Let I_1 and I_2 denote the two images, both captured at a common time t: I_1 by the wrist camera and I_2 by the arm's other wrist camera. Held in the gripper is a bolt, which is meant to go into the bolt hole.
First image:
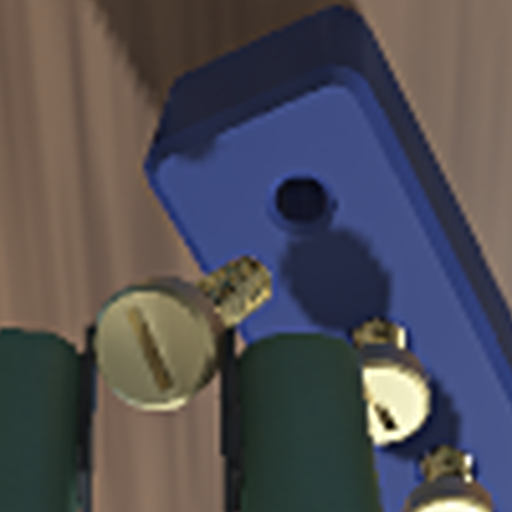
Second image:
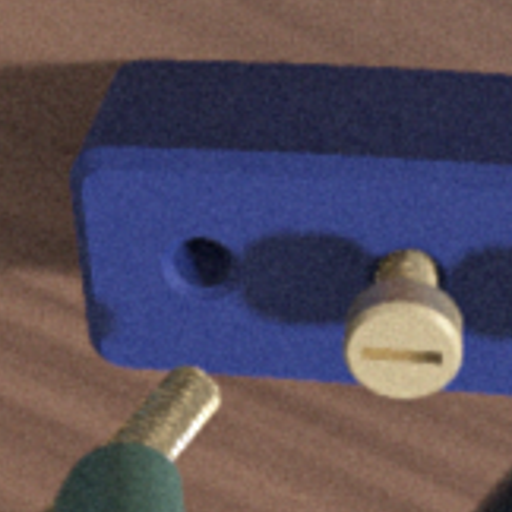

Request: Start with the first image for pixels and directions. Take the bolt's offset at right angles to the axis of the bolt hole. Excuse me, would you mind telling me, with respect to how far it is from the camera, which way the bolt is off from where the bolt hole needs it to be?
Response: Too far from the camera
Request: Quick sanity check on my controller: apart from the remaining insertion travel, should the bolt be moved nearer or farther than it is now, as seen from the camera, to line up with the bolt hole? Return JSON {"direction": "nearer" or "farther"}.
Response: {"direction": "nearer"}
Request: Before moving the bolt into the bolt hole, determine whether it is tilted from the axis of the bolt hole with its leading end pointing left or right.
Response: Right
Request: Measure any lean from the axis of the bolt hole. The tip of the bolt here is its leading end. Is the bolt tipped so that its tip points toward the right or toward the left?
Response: Its tip points toward the right.
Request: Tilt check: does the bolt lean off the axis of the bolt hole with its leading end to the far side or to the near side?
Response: Far side
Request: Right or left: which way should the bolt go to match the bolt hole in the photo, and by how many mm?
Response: Right, 5 mm
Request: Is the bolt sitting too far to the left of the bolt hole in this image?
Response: Yes
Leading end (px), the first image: x=247, y=282
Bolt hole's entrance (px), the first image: x=300, y=204
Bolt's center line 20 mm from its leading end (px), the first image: x=189, y=321
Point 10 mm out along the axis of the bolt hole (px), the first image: x=296, y=245
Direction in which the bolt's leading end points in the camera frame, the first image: [0.34, -0.17, 0.93]
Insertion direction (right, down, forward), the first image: [0.14, -0.48, 0.86]
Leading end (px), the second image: x=195, y=387
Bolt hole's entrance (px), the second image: x=200, y=268
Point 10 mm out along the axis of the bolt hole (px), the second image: x=185, y=325
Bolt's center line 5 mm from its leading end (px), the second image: x=169, y=417
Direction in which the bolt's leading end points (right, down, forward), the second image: [0.58, -0.61, 0.54]
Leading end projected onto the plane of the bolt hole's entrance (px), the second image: x=213, y=318
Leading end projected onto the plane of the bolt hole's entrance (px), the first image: x=255, y=232
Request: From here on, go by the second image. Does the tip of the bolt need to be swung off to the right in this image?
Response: No.
